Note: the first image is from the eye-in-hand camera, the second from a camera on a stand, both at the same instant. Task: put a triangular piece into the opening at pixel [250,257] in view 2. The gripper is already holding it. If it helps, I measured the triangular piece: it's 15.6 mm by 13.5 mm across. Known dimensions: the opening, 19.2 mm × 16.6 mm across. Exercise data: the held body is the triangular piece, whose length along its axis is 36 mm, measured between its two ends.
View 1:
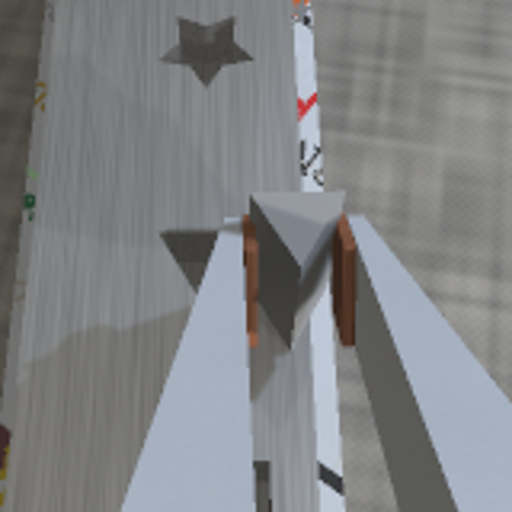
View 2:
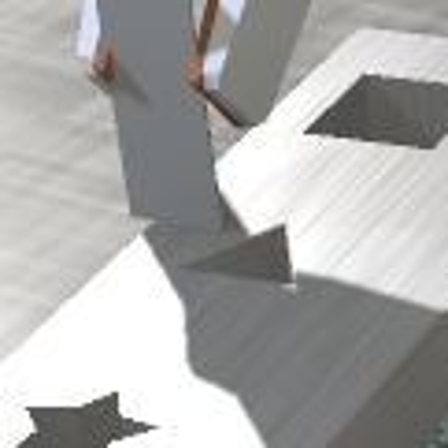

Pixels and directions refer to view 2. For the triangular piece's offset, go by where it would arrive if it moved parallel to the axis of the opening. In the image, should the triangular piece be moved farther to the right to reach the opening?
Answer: Yes
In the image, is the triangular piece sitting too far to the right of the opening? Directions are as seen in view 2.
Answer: No
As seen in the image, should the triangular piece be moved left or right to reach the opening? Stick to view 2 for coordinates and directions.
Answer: Right
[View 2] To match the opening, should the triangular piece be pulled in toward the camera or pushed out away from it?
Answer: Pulled in
